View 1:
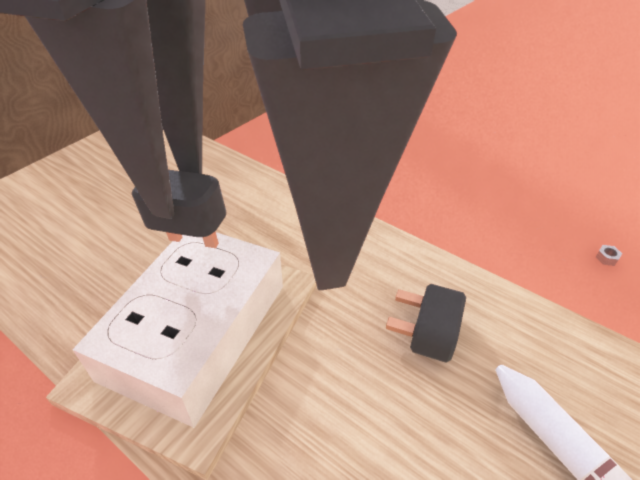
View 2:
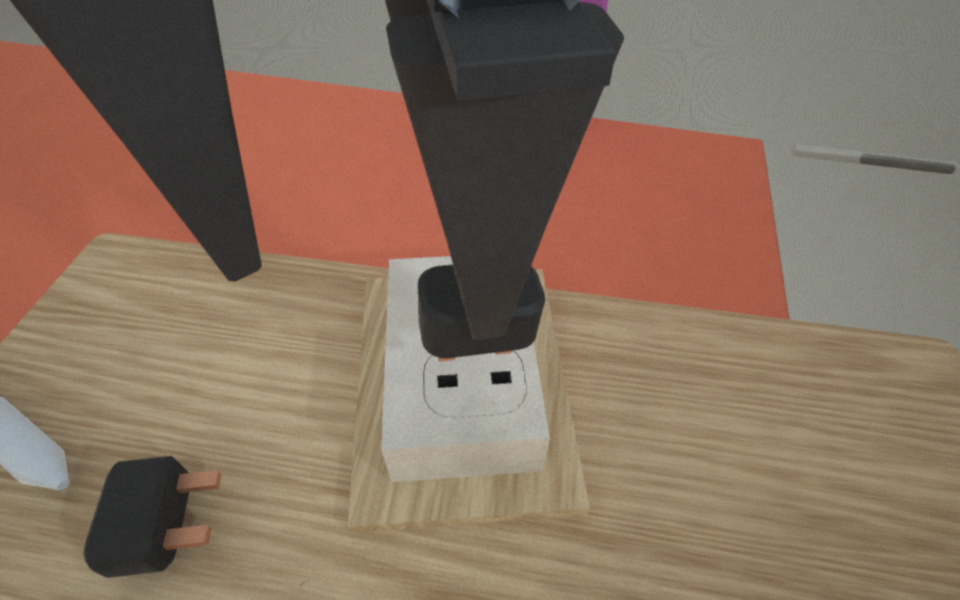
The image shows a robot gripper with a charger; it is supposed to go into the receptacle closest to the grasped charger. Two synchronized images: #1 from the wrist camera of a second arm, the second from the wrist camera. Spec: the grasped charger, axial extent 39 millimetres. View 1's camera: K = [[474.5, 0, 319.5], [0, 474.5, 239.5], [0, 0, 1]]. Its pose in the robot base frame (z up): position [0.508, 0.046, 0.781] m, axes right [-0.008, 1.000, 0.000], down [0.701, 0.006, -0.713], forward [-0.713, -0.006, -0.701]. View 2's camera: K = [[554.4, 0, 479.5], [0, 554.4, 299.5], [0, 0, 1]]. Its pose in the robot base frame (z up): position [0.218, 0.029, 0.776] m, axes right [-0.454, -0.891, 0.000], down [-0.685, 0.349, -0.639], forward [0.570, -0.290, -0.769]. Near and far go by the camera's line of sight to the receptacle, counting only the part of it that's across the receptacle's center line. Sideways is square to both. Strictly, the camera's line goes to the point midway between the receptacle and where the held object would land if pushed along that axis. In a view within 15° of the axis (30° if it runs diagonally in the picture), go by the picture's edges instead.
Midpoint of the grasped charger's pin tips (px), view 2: (474, 353)
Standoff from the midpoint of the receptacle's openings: 19.0 mm
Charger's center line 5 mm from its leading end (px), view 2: (475, 346)
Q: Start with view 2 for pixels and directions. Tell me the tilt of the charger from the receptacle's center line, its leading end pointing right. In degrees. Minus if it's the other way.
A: -4
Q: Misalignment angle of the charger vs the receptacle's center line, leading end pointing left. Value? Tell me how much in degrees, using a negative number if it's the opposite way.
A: 4
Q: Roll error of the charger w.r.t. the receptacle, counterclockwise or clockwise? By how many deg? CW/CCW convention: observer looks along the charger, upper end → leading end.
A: 7 degrees counterclockwise
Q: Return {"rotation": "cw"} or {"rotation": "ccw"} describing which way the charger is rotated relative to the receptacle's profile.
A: {"rotation": "ccw"}
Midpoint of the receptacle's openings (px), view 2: (474, 379)
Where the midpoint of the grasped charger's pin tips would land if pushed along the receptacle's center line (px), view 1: (200, 266)
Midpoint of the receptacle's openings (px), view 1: (200, 266)
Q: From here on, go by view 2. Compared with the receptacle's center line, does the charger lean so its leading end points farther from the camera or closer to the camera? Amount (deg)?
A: 0 degrees
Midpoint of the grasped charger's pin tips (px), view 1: (194, 242)
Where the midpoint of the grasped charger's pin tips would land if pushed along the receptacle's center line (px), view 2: (474, 380)
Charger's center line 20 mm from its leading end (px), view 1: (184, 214)
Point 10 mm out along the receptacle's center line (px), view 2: (474, 365)
